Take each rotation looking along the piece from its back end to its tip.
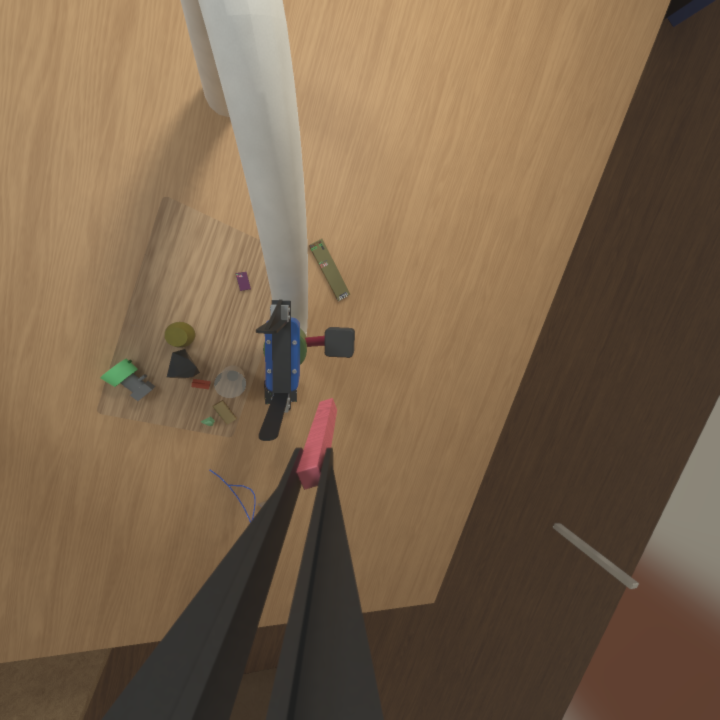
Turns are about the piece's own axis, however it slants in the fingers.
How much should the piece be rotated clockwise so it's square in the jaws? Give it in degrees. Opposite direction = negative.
18
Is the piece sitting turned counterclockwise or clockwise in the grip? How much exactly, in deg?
Counterclockwise, 18°
